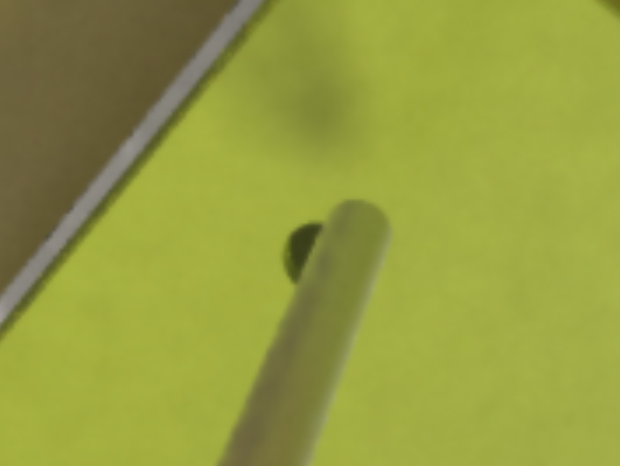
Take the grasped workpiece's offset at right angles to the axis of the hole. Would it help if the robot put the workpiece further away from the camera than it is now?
Yes
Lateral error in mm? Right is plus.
2 mm
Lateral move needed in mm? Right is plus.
-2 mm
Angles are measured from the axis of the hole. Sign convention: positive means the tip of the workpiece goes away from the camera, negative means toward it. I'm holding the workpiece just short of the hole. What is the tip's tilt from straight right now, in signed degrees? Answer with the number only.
2
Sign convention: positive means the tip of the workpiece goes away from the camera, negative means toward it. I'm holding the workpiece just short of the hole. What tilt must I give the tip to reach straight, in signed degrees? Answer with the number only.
-2
